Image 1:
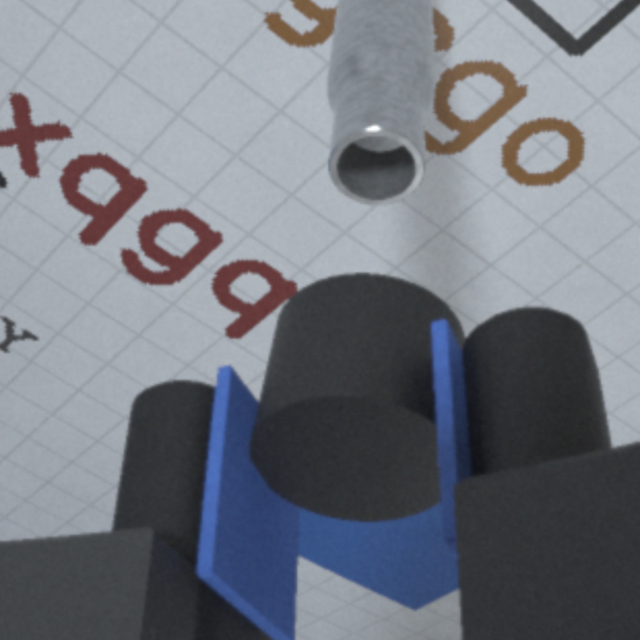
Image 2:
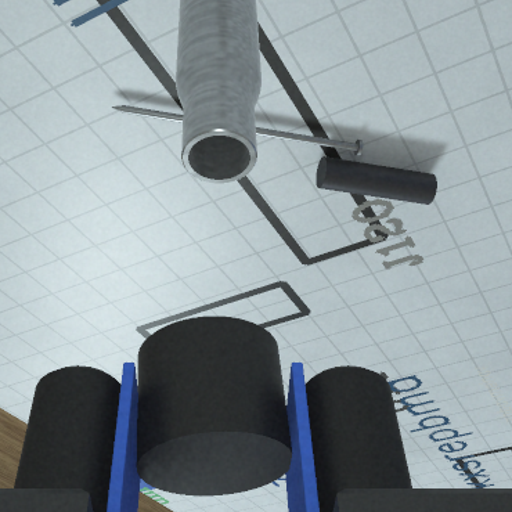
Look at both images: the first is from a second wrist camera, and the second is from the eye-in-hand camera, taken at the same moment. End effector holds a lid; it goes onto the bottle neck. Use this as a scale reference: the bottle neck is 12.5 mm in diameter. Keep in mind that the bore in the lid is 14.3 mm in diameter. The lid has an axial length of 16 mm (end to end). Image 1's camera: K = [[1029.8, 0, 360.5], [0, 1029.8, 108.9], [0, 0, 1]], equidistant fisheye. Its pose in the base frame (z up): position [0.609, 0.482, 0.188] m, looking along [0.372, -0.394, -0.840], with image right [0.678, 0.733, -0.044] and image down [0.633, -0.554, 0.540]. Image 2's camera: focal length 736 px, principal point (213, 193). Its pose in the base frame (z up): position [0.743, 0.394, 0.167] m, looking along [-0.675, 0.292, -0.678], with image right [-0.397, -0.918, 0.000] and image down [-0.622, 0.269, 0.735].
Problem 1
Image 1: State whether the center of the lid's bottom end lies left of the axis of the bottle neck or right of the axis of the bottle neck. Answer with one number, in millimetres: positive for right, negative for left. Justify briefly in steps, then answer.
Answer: Leading end at (370, 340), bottle neck at (376, 168)
Gap along the axis ≈ 34.5 mm
Pushed straight on, it lands at (380, 144)
Its miss has a component of 2.5 px right
Scale that way ≈ 7.82 px/mm
Offset = 2.5 / 7.82 = 0.3 mm
Answer: 0.3
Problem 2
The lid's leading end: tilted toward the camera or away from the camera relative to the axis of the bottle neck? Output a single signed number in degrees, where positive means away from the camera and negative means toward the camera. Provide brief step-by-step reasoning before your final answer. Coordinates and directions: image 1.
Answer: If it were straight, the lid would be seen about 46° from end-on
It's seen about 47° from end-on
Its rear end leans 47 - 46 = 1° away from the camera, so its leading end points toward the camera
Answer: -1
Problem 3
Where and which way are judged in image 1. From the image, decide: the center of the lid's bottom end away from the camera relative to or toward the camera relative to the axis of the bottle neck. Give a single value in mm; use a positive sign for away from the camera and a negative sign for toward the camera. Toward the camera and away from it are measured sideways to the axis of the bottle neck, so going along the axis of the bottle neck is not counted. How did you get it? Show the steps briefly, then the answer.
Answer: Image 1: leading end at (370, 340), bottle neck at (376, 168)
Image 2: leading end at (208, 353), bottle neck at (219, 158)
Let g be the gap along the axis, d the offset away from image 1's camera, and s the offset to the right in image 1
s ≈ 0.3 mm
In image 1 it looks 17.3 mm out along the axis: 0.59 g + 0.81 d = 17.3
In image 2 it looks 26.7 mm out along the axis: 0.7 g - 0.66 d - 0.27 s = 26.7
Solving: g = 34.6 mm, d = -3.9 mm
Answer: -3.9
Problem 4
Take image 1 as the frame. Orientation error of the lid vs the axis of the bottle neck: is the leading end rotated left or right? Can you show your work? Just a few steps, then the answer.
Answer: Leading end at (370, 340)
10 mm back along its center line: (360, 416)
If it were straight, that would be at (366, 415)
The difference has a component of 5.9 px left
At about 10.72 px/mm, that's 5.9 / 10.72 = 0.6 mm
Its rear end leans asin(0.6 / 10) = 3° that way, so its leading end points right
Answer: Right
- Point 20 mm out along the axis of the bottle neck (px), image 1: (370, 272)
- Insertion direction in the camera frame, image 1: [0.04, -0.54, 0.84]
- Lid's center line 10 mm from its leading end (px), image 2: (212, 423)
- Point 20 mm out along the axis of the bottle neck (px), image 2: (220, 254)
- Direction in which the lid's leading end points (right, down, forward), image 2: [-0.06, -0.73, 0.68]
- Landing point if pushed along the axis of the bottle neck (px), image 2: (209, 172)
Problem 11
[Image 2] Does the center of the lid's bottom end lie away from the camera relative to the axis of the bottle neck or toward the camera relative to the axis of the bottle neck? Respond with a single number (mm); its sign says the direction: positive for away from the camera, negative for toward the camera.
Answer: 3.4
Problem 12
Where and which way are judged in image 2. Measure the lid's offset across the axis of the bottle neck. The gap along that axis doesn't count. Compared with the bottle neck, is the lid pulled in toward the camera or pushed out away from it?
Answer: Pushed out
